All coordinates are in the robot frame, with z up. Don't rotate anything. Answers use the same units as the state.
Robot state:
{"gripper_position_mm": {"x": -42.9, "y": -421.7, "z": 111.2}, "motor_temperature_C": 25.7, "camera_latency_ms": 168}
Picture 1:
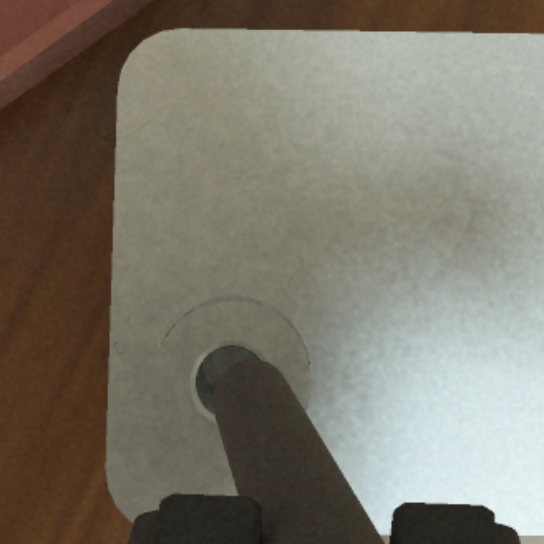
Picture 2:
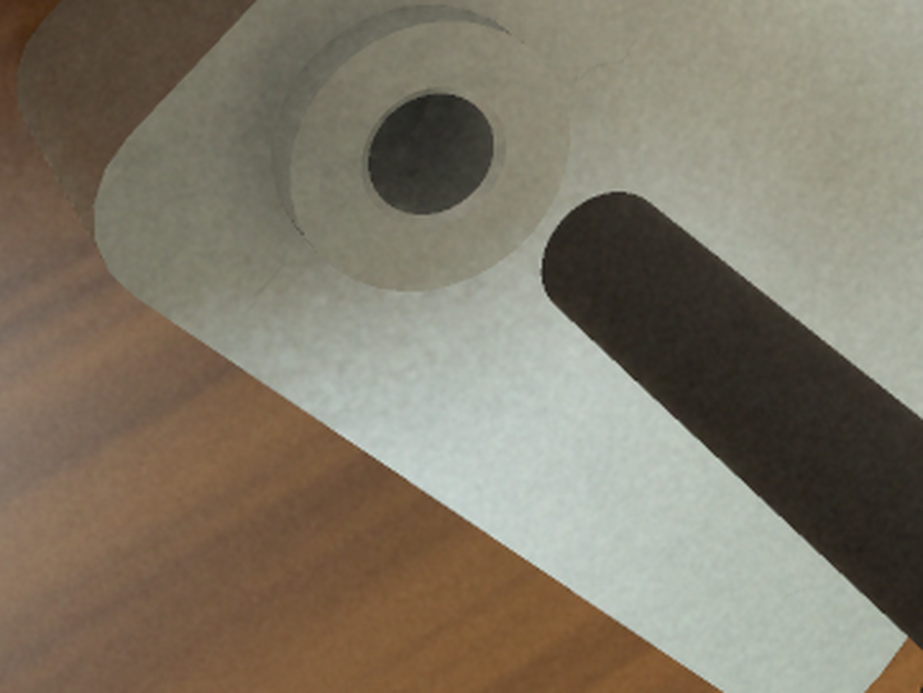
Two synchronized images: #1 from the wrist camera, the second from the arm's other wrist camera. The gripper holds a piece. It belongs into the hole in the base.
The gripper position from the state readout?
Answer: {"x": -42.9, "y": -421.7, "z": 111.2}
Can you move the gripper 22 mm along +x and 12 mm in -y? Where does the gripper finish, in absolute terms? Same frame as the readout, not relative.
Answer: {"x": -20.9, "y": -433.7, "z": 111.2}
